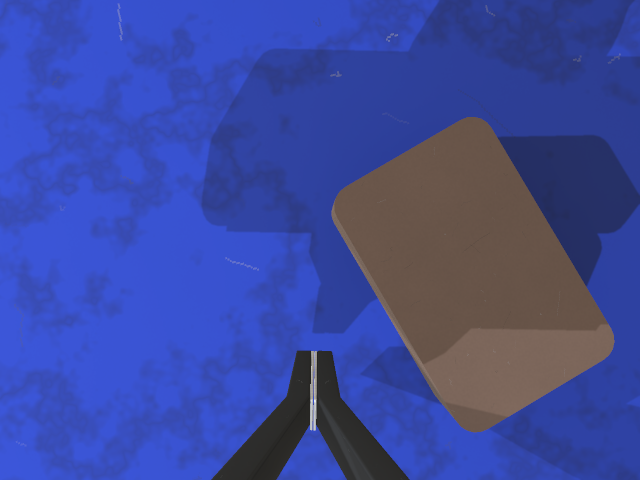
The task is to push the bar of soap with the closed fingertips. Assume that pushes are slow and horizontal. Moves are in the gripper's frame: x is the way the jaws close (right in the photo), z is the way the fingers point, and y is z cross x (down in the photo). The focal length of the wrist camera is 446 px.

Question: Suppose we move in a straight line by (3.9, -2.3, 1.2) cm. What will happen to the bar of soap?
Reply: It slides along with almost no turn.

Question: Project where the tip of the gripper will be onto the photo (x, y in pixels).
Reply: (431, 290)

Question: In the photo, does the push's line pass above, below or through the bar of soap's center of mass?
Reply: Through it

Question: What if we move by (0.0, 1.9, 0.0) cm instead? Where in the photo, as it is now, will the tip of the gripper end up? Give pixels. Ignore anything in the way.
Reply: (313, 407)

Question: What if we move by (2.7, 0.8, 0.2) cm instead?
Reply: (391, 380)

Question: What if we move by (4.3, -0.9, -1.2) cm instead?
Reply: (456, 370)
